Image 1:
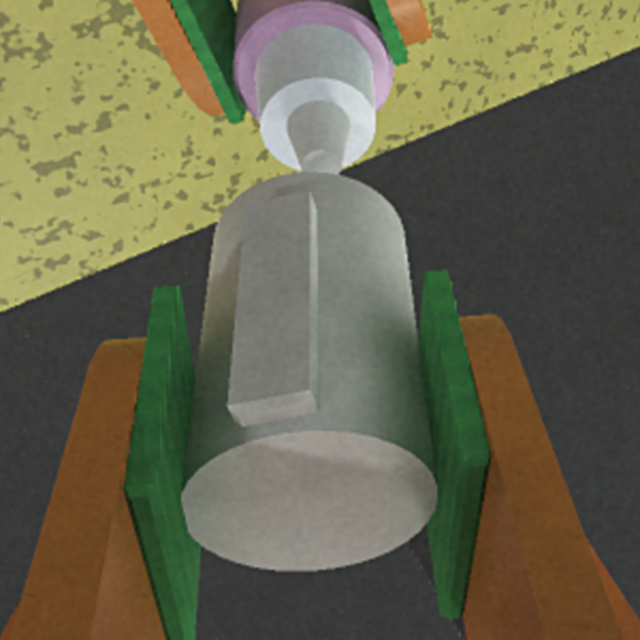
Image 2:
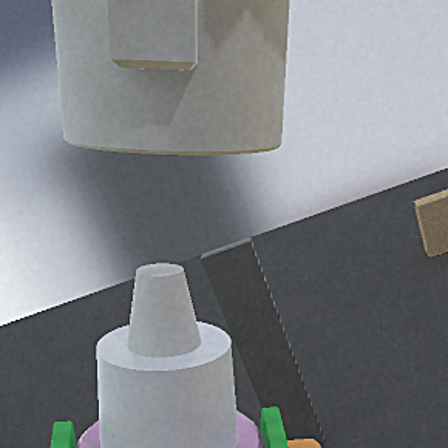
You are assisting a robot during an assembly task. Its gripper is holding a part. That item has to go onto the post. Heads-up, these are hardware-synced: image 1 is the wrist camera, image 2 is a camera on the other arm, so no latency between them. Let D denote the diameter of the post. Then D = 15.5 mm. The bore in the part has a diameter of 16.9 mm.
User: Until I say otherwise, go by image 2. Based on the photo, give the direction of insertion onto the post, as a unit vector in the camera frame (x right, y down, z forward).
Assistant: [0.00, 0.91, 0.42]

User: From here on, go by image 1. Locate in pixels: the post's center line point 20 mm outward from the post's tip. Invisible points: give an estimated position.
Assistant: (331, 291)

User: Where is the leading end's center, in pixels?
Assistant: (310, 244)

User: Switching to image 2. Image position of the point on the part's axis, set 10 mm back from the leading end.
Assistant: (173, 18)

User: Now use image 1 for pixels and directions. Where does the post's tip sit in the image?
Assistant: (321, 166)

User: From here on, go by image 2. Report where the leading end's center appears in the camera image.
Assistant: (174, 142)

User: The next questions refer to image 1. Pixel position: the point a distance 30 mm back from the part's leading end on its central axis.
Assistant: (311, 506)

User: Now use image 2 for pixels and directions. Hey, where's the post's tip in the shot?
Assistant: (160, 269)

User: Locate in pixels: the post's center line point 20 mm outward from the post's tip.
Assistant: (146, 42)

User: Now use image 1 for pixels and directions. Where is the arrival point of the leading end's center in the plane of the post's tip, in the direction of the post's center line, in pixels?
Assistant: (306, 175)

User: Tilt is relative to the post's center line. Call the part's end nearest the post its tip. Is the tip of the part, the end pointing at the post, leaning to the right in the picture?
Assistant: Yes

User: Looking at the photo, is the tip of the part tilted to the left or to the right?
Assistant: To the right.

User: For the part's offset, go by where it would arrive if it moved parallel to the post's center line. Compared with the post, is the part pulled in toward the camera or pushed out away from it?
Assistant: Pushed out

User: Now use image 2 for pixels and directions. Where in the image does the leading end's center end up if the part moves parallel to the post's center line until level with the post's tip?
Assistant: (180, 267)
